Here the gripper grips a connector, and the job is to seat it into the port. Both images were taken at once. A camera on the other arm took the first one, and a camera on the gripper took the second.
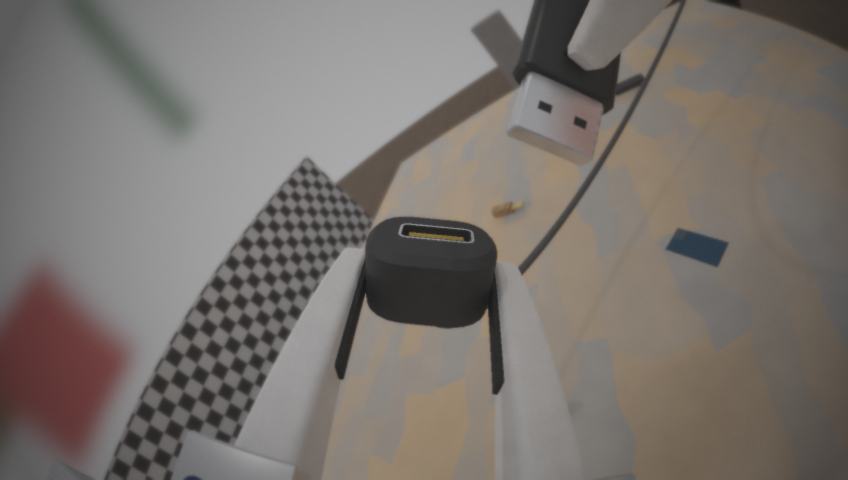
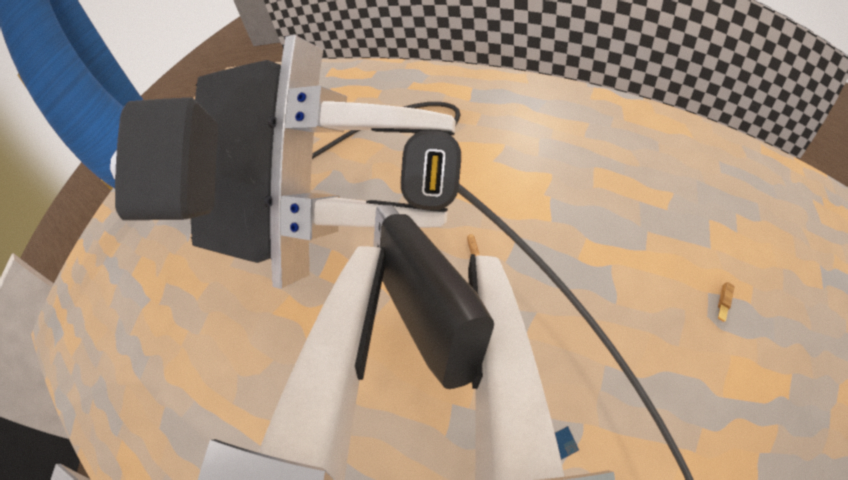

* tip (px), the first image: (549, 147)
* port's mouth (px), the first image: (436, 233)
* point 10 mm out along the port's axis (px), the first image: (441, 188)
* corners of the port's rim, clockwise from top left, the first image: (403, 224), (470, 230), (471, 242), (400, 235)
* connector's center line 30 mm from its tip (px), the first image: (578, 17)
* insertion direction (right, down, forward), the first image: [-0.08, 0.88, 0.46]
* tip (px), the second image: (383, 229)
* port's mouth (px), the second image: (433, 172)
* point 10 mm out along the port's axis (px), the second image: (431, 172)
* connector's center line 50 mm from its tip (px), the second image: (465, 352)
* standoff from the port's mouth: 23.1 mm
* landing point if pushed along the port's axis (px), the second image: (397, 218)
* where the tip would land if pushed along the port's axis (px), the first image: (523, 268)
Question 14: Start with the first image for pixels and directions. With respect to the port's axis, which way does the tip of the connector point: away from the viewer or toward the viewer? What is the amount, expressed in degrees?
toward, 30.6°
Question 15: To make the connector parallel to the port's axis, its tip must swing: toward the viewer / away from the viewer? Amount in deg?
away, 30.6°
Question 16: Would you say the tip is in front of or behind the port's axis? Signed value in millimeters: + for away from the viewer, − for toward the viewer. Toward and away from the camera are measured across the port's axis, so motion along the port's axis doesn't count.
-8.6
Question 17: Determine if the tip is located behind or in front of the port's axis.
in front
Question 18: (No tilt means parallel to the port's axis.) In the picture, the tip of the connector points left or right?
left
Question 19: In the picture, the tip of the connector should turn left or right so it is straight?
right
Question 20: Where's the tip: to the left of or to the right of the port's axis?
right
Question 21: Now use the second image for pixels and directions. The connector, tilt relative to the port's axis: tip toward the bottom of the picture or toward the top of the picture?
up
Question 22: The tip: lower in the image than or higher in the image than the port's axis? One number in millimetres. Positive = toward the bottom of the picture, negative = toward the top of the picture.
+15.7
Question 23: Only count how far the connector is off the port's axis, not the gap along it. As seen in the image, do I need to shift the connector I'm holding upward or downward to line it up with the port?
upward
